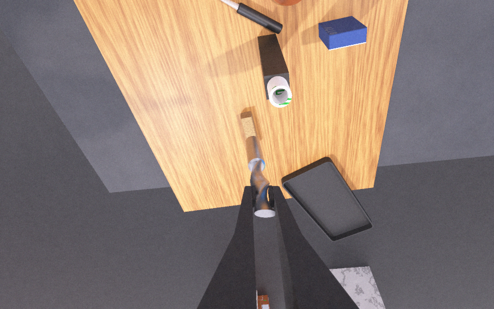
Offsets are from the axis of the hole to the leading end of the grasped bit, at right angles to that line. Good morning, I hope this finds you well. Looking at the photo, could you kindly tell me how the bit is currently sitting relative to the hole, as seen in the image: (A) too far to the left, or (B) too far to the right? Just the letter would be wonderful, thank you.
A
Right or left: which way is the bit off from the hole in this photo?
It's off to the left.
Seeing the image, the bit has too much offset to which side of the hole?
The left
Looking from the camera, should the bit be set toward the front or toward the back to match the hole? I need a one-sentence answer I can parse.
It should be set toward the front.
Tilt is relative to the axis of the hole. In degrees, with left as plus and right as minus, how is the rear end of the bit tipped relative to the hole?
-4.2°
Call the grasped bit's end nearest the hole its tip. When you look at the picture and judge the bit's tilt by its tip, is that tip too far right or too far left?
The tip is too far left.
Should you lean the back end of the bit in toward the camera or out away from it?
away
